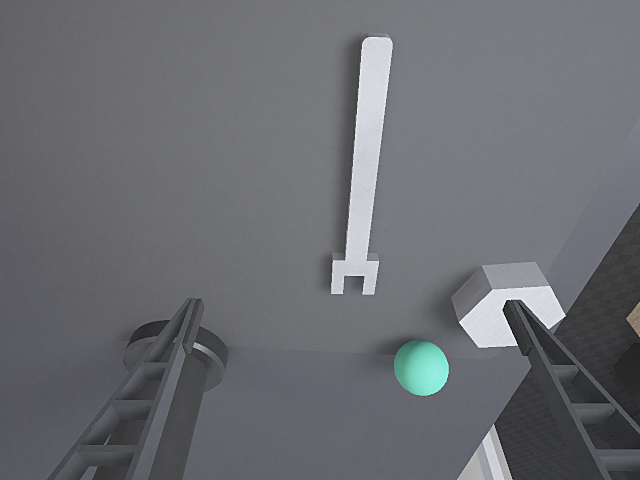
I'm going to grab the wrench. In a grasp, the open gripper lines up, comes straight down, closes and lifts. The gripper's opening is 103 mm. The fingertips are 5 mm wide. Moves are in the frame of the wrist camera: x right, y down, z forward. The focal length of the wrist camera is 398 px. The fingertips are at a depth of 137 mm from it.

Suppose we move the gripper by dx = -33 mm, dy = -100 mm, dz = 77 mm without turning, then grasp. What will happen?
A finger hits the wrench on the way in.

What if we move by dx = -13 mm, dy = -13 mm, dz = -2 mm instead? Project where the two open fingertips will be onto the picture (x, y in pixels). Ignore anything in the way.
[162, 267] and [467, 268]

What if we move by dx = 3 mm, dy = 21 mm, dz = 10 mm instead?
[220, 357] and [500, 358]

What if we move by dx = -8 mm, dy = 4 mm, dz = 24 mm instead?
[201, 303] and [456, 304]

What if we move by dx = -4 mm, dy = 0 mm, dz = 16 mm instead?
[206, 296] and [475, 297]

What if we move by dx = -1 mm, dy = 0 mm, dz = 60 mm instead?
[238, 283] and [446, 284]

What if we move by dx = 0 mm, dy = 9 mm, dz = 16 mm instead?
[215, 318] and [484, 320]
